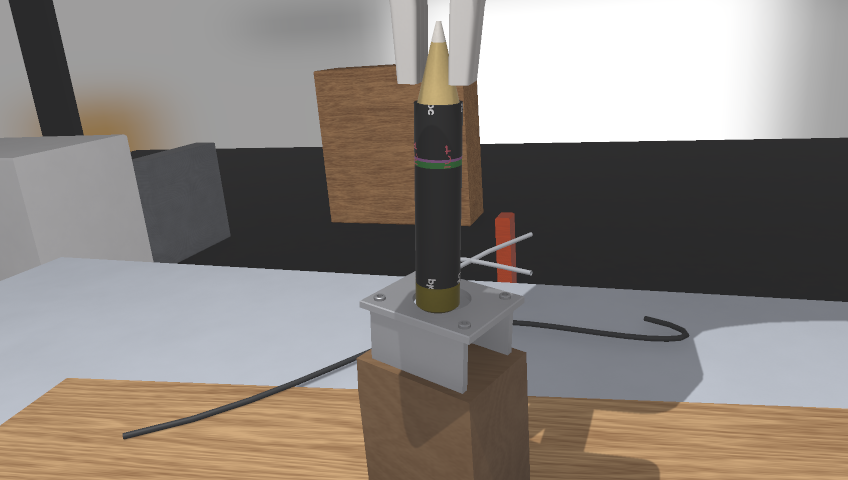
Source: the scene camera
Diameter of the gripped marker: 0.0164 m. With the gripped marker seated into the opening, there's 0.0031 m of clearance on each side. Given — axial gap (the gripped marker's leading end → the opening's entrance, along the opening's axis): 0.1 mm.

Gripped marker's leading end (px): (437, 304)
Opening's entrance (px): (442, 297)
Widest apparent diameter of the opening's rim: 59 px
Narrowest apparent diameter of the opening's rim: 25 px
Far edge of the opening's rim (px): (442, 285)
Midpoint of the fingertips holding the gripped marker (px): (438, 81)
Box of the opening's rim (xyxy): [412, 285, 471, 311]
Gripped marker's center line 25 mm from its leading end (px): (437, 241)
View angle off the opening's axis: 64.6°
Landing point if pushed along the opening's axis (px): (437, 305)
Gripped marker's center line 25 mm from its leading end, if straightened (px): (437, 241)

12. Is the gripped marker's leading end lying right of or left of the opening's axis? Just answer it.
Left

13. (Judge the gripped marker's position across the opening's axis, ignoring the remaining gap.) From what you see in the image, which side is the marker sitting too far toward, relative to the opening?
The left

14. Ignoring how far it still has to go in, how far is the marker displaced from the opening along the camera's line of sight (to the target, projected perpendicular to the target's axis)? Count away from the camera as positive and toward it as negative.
-6.3 mm

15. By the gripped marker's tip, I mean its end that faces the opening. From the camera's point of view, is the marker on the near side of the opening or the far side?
The near side.
